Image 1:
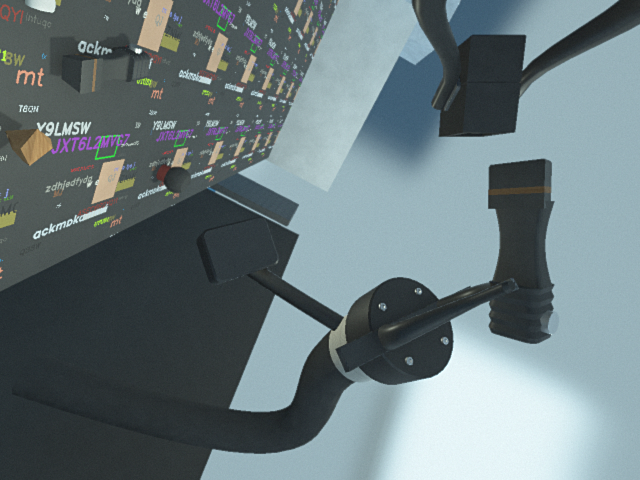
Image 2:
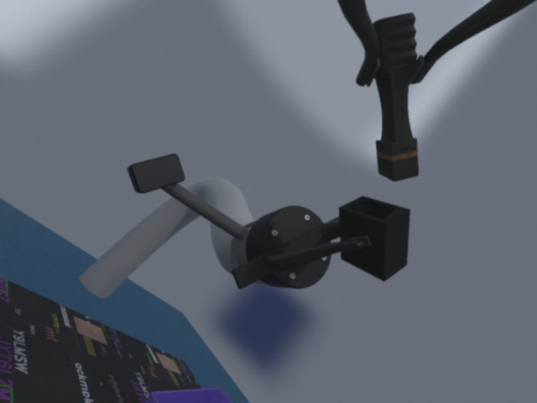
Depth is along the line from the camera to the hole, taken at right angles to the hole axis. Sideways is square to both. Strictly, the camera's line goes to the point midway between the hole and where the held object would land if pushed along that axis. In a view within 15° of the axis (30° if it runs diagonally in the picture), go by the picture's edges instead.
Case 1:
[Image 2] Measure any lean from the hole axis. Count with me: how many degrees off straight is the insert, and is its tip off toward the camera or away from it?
6 degrees, toward the camera.

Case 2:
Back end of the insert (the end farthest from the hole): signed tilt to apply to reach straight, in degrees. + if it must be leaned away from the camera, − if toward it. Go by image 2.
-6°

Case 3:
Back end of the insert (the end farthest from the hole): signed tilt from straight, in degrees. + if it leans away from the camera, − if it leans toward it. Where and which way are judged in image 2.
6°

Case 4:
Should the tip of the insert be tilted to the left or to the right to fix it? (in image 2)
The tip should be tilted to the left.

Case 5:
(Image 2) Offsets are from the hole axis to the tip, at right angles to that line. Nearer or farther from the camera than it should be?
farther

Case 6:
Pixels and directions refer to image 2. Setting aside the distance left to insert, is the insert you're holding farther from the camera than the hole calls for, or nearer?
Farther

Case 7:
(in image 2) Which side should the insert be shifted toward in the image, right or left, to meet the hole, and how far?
Left, 13.1 mm

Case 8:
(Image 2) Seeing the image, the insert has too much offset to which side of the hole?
The right
